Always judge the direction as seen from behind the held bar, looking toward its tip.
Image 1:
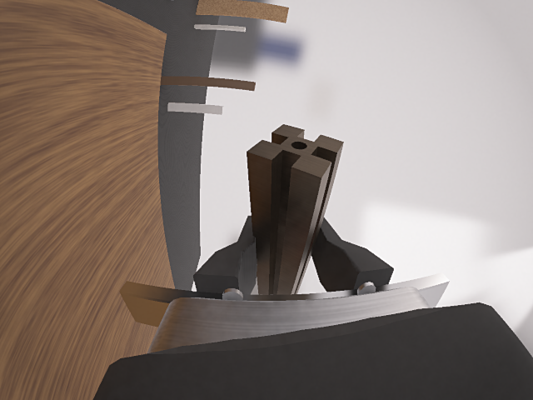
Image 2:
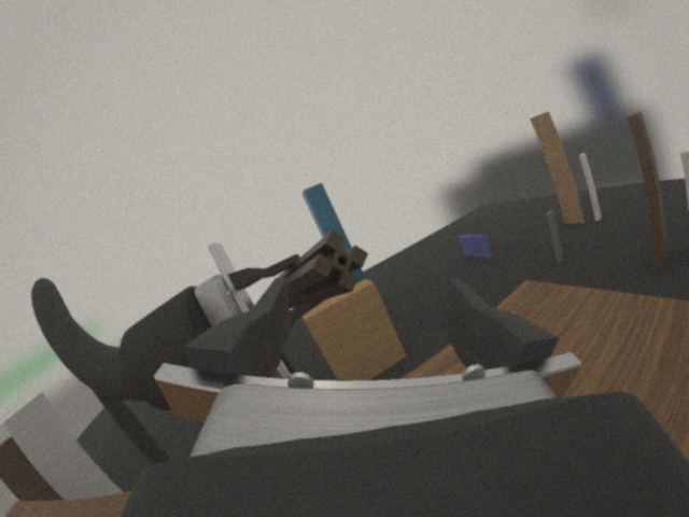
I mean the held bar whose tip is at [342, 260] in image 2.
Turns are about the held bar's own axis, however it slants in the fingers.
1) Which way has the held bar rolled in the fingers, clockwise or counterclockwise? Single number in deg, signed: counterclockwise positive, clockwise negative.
-32
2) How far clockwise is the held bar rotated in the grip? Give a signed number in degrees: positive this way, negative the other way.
32
